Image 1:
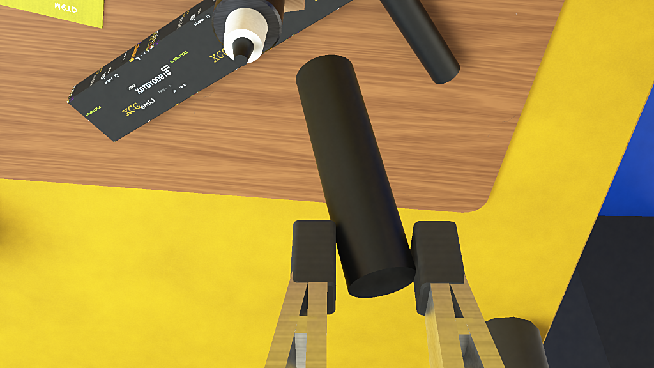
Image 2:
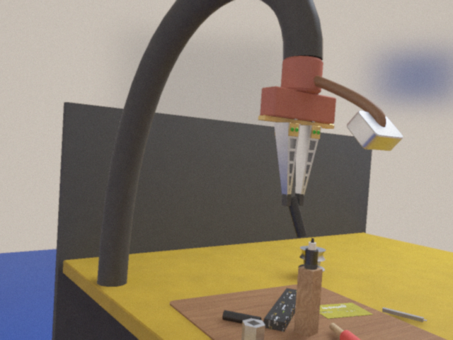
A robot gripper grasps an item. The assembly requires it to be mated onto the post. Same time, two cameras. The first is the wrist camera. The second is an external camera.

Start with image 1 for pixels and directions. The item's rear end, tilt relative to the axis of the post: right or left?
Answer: right
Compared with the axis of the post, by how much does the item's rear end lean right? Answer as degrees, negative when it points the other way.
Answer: 14
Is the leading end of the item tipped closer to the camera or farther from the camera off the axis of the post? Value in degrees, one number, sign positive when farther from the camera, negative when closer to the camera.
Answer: -13
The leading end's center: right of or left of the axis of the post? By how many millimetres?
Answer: right, 20.4 mm
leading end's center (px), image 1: (324, 74)
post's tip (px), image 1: (240, 60)
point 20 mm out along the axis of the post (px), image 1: (231, 111)
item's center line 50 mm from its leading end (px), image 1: (376, 261)
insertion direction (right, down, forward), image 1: [0.01, -0.70, 0.72]
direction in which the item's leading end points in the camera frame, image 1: [-0.21, -0.84, 0.50]
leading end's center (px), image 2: (302, 236)
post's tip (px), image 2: (312, 238)
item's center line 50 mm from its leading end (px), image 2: (292, 200)
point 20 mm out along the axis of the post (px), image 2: (313, 223)
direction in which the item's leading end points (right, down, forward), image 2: [0.26, 0.96, -0.03]
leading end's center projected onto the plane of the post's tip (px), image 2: (301, 238)
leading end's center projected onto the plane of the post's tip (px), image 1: (324, 66)
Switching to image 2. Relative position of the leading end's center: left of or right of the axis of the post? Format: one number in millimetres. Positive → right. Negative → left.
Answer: -14.7
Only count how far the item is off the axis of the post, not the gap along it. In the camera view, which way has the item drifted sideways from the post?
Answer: To the left
